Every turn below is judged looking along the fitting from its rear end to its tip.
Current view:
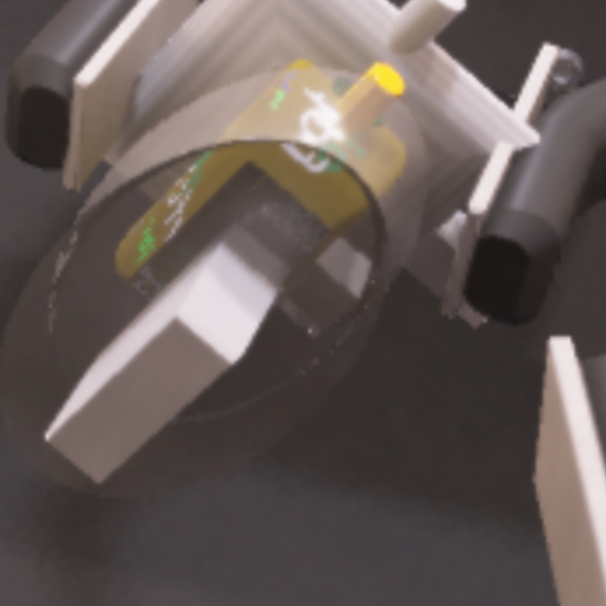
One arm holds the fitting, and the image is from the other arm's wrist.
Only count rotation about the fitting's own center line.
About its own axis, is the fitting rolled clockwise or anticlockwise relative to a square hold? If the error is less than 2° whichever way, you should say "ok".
anticlockwise
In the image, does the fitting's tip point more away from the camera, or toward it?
toward
